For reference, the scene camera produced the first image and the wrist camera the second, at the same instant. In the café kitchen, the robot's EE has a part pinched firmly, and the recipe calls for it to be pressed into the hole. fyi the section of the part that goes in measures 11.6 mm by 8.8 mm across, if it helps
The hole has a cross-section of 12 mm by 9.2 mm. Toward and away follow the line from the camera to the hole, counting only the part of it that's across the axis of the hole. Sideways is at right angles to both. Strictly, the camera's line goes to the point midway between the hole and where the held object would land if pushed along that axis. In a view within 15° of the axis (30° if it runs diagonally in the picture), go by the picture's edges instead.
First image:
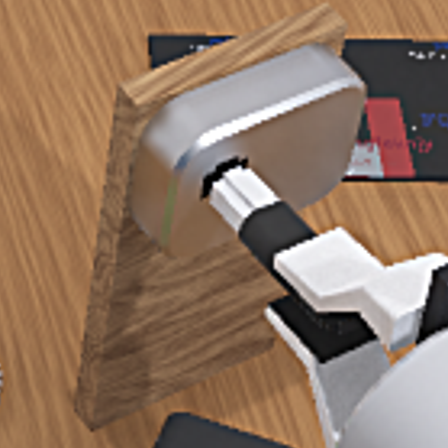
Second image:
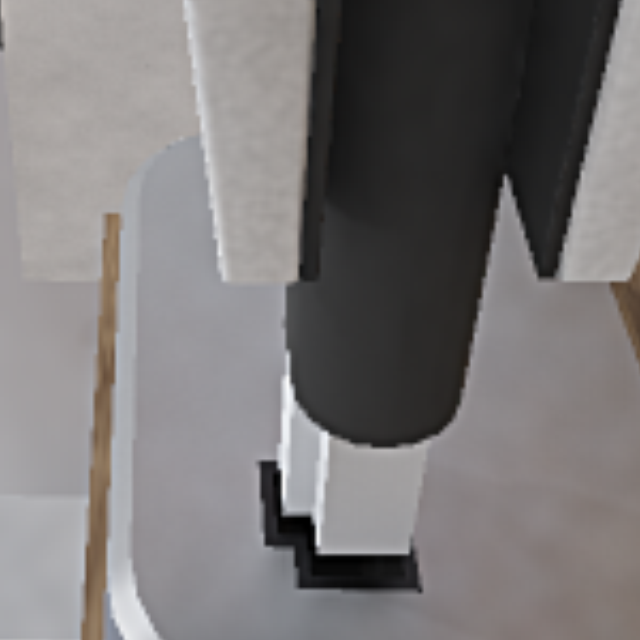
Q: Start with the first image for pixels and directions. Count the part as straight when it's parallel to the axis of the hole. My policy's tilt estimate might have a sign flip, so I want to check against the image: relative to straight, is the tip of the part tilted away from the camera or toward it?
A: The tip is tilted away from the camera.
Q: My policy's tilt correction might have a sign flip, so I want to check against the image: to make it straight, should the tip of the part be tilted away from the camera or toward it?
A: The tip should be tilted toward the camera.
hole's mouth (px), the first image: (224, 178)
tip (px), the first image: (229, 185)
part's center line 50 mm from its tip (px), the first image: (343, 307)
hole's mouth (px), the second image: (349, 505)
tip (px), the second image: (354, 487)
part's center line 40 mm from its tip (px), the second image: (405, 70)
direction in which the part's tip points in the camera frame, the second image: [0.01, 0.80, 0.60]
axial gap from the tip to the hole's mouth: 3 mm
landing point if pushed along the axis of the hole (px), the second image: (349, 507)
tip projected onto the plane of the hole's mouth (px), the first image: (223, 178)
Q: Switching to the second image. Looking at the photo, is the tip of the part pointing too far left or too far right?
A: It's pointing too far right.
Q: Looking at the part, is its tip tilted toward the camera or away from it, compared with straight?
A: away
